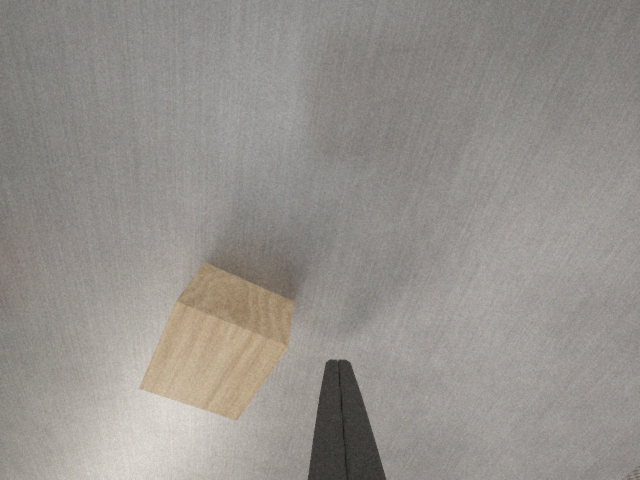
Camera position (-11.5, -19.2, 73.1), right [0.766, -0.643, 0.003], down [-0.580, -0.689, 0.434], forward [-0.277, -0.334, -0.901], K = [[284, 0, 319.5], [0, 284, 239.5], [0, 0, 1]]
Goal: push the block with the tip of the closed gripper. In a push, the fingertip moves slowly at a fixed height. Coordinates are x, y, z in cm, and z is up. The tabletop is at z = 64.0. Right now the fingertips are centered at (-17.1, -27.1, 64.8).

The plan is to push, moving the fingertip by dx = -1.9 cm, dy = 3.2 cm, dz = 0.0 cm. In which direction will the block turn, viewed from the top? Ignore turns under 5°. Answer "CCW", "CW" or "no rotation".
no rotation
